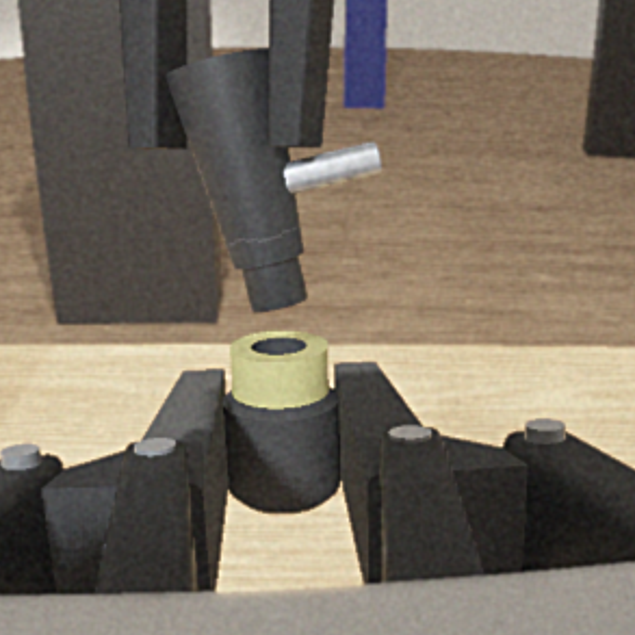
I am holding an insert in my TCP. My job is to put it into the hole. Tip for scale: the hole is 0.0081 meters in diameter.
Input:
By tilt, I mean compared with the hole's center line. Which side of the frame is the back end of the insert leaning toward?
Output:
Left
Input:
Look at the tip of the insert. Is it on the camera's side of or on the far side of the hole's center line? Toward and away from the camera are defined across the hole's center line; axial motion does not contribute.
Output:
Camera's side
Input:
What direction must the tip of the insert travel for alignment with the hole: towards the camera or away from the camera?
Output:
Away
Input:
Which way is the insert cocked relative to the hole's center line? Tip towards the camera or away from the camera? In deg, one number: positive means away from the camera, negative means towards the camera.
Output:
-7
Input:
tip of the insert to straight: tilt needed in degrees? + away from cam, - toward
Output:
+7°
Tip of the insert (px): (280, 305)
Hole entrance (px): (278, 345)
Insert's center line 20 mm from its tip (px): (242, 152)
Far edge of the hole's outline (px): (278, 337)
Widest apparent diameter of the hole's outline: 55 px
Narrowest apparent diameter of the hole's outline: 17 px
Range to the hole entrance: 13.3 cm
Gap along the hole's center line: 10.2 mm
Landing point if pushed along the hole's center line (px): (283, 380)
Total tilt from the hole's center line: 14°
